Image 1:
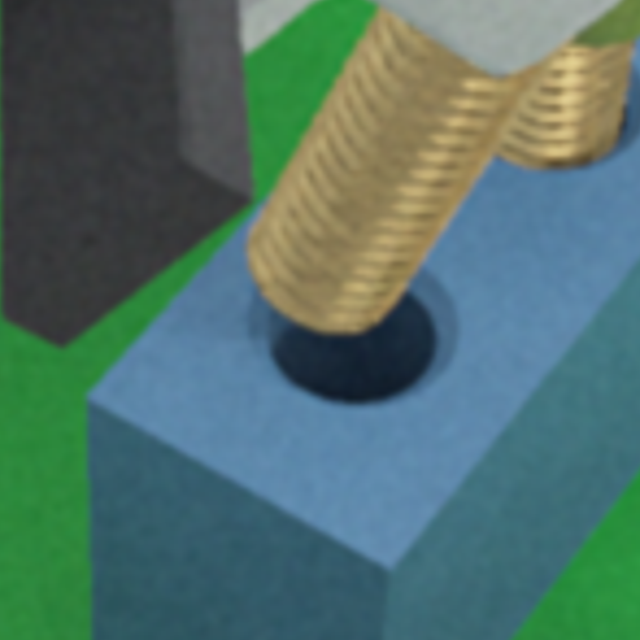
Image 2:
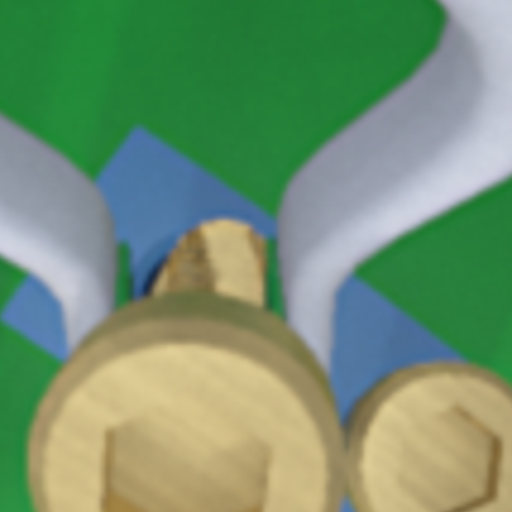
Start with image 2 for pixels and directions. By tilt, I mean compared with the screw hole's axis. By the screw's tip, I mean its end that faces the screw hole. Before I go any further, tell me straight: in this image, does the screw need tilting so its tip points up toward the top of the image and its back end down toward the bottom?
No

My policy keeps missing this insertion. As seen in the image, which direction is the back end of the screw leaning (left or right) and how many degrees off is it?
Left, 3 degrees

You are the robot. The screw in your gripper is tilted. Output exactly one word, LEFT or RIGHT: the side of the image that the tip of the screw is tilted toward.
RIGHT

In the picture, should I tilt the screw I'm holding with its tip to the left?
Yes

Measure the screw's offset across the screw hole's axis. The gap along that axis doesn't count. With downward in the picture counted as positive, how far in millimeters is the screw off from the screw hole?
-3.4 mm

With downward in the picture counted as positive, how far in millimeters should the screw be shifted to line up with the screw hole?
+3.4 mm

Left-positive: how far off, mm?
-3.5 mm

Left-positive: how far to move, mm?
3.5 mm

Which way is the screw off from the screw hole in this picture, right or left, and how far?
Right, 3.5 mm
